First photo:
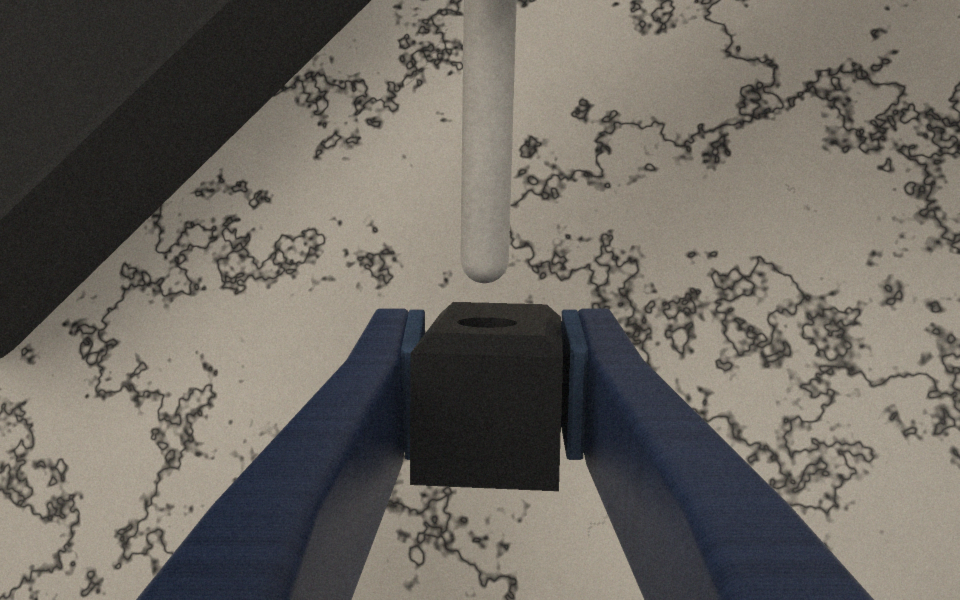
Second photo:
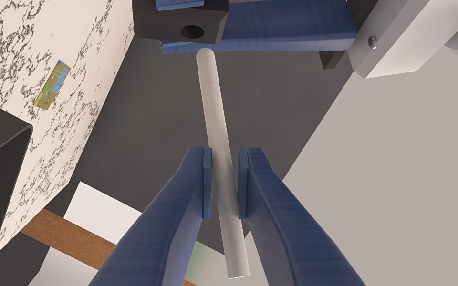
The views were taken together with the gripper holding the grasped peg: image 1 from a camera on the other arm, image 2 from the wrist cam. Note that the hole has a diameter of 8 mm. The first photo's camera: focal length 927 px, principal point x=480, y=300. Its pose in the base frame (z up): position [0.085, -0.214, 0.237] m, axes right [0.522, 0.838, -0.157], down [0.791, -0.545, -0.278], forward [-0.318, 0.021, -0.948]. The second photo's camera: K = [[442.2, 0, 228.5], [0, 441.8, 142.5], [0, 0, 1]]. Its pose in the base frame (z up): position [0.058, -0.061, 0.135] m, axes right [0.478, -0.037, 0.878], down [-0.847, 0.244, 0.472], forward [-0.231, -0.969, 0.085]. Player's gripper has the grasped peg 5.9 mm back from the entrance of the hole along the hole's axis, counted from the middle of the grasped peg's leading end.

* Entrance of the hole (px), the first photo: x=487, y=322
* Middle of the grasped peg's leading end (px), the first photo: x=484, y=282
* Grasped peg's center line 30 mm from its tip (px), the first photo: x=489, y=35
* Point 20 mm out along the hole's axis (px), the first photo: x=489, y=169
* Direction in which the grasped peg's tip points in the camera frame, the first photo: [-0.02, 0.95, 0.30]
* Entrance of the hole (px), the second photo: x=192, y=32
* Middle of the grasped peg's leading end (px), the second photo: x=204, y=49
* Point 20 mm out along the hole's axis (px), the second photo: x=190, y=86
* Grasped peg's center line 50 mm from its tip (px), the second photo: x=226, y=196
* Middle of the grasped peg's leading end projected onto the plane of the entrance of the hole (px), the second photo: x=204, y=33
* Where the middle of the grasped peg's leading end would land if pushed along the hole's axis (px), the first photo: x=483, y=327
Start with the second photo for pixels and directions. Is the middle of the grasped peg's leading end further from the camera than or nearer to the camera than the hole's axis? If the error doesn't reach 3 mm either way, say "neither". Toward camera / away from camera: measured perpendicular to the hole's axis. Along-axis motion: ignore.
neither
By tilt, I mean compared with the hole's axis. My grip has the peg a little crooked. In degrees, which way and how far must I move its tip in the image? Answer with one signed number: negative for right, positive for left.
-9°
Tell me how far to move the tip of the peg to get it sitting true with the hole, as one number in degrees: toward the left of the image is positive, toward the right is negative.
-9°
